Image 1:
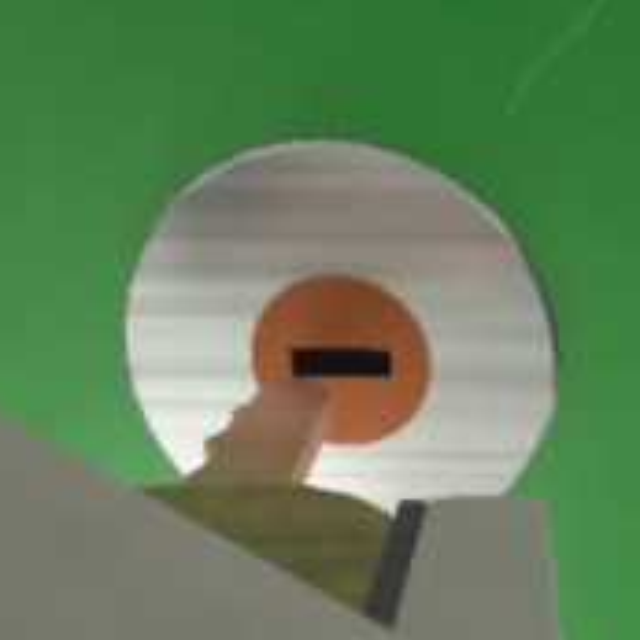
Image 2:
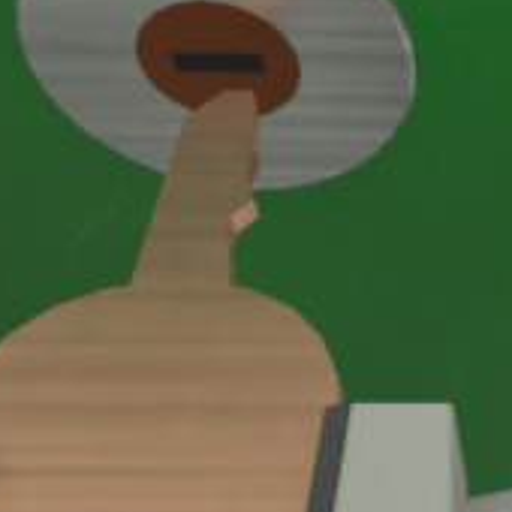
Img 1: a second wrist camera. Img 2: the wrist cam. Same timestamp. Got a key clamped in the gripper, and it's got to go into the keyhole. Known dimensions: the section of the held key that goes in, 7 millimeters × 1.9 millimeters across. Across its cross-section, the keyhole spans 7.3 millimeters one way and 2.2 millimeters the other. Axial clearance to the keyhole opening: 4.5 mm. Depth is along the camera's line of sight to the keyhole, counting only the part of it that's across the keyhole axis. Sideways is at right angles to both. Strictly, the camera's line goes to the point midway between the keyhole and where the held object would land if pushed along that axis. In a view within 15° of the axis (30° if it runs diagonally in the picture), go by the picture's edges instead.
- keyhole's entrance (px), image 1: (341, 362)
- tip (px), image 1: (291, 389)
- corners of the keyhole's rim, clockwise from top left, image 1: (289, 347), (390, 348), (392, 377), (292, 376)
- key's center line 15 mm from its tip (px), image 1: (243, 475)
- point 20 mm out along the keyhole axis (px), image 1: (286, 472)
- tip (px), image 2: (241, 98)
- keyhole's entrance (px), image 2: (219, 62)
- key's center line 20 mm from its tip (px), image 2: (182, 304)
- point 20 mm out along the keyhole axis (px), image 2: (158, 255)
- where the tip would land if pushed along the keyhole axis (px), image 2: (252, 59)
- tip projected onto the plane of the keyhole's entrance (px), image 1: (303, 367)
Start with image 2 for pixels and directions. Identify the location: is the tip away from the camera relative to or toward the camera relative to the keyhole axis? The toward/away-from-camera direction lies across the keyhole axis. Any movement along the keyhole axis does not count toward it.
toward
